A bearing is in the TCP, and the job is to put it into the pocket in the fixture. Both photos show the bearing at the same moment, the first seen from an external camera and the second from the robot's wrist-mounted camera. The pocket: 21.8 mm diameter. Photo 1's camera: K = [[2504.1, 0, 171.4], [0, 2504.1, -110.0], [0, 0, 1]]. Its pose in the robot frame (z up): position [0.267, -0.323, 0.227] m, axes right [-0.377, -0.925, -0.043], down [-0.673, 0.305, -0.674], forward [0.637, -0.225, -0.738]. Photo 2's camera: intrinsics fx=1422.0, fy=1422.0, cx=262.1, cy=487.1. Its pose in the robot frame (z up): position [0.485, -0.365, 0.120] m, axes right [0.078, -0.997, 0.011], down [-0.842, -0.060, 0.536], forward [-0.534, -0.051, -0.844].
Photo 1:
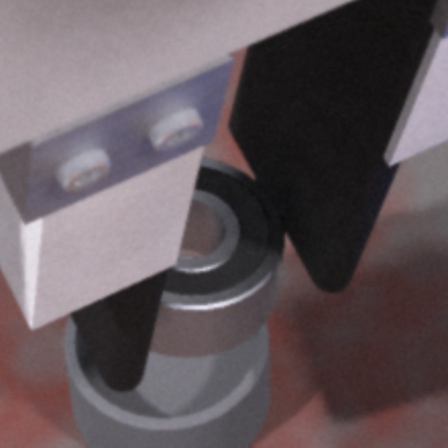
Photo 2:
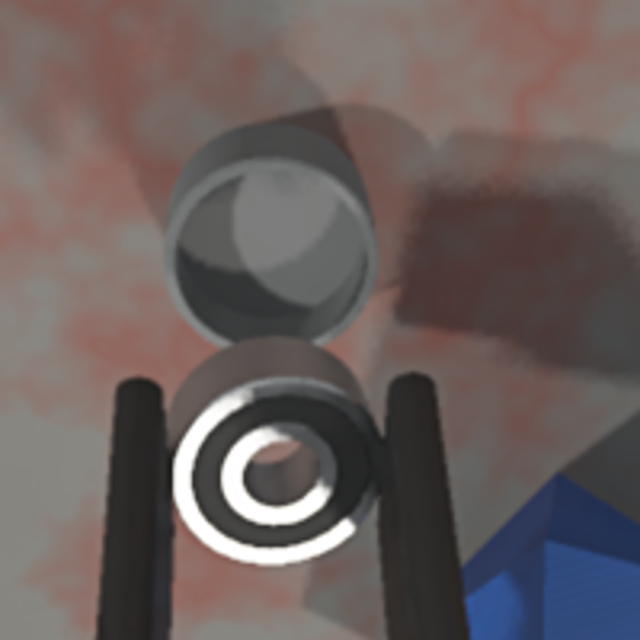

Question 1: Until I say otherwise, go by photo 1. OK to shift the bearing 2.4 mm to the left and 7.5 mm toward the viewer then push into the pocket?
Not yet. That move goes the wrong way. Swing the bearing's rear end 7° to the left and 3° toward the viewer, pivoting on its leading end. Move the bearing 2.4 mm to the left and 7.5 mm away from the viewer. Then slide it straight in.
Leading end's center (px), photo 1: x=183, y=278
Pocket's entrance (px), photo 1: x=166, y=337
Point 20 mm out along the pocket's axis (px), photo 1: x=158, y=241
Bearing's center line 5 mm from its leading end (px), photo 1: x=186, y=250
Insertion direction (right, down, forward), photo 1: [0.04, 0.67, 0.74]
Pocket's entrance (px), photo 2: x=270, y=263
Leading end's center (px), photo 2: x=267, y=429
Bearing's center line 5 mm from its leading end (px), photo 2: x=274, y=454
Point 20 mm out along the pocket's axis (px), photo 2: x=274, y=344
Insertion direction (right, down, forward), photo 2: [-0.01, -0.54, 0.84]
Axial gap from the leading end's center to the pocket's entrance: 23.4 mm
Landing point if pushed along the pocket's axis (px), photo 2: x=264, y=327
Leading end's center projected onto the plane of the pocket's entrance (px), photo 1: x=191, y=391

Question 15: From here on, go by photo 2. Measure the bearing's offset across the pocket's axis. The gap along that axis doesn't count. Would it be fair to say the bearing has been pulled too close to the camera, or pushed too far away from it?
pushed

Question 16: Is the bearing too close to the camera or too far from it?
Too far
